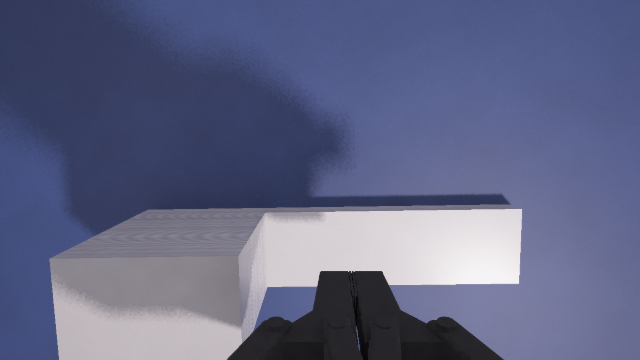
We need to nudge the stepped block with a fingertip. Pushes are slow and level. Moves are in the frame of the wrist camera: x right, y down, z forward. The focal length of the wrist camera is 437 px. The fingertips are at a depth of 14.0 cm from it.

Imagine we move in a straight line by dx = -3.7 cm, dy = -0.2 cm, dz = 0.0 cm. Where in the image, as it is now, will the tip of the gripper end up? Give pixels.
[236, 280]

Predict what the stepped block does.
It slides along with almost no turn.

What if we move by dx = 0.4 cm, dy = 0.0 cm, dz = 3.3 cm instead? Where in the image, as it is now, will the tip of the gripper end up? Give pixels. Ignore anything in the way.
[355, 265]

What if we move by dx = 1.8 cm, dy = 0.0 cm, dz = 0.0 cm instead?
[408, 286]
